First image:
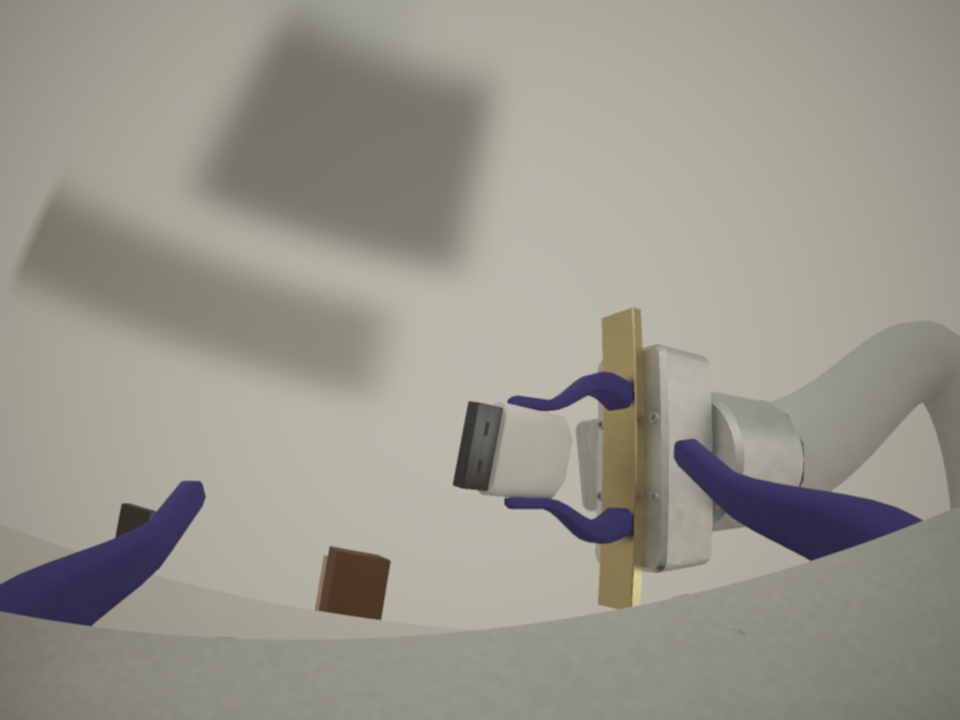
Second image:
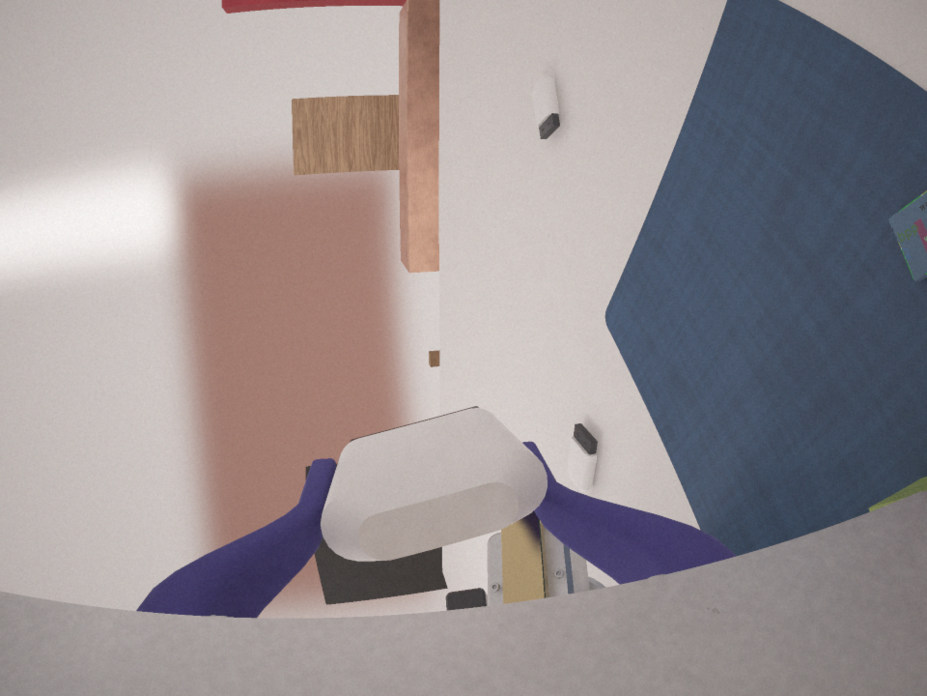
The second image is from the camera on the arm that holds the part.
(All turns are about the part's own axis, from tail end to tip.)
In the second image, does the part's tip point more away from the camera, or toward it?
away
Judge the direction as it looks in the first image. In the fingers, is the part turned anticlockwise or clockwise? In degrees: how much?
10 degrees clockwise
